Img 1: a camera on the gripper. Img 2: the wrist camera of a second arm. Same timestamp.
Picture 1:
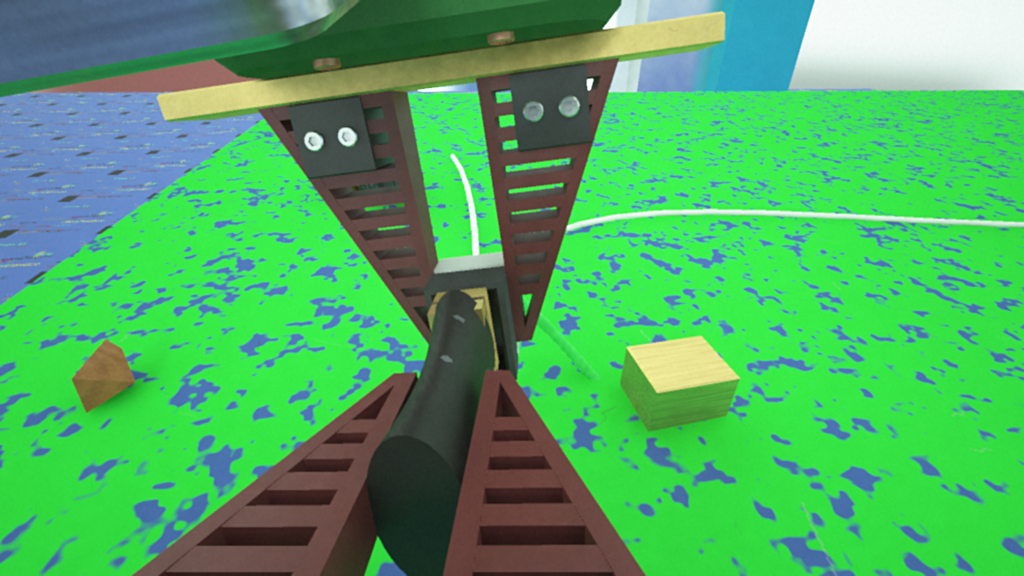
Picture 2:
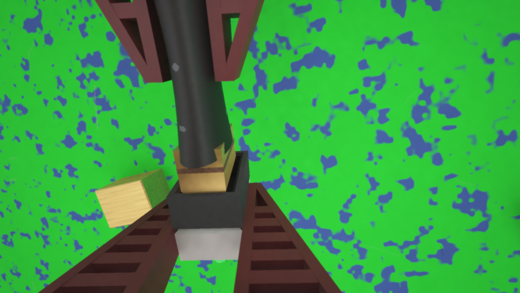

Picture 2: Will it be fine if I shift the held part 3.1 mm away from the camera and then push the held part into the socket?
Yes. It's already straight, so go ahead.

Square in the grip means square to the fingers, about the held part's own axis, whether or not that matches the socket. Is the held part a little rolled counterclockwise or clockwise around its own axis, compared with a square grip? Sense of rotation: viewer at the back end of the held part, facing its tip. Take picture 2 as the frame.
counterclockwise

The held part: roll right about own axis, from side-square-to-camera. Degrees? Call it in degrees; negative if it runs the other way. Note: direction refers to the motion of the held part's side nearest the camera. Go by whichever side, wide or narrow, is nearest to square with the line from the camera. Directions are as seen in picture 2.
-16
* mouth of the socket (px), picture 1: [472, 336]
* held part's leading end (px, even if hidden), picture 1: [469, 326]
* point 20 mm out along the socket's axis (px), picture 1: [460, 383]
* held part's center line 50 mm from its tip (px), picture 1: [429, 487]
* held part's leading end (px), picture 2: [212, 174]
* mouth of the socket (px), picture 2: [214, 169]
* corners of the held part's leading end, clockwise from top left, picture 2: [202, 160], [235, 159], [225, 192], [183, 193]
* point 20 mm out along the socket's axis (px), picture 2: [206, 107]
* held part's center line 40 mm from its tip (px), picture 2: [191, 28]
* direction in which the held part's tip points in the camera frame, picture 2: [0.05, 0.93, 0.36]
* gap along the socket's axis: 0.2 mm
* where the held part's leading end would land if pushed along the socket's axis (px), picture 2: [212, 174]
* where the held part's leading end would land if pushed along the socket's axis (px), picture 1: [469, 325]

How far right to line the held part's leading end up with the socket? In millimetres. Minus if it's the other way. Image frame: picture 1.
1.3

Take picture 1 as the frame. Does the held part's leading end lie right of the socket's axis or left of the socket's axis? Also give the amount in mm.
left, 1.3 mm
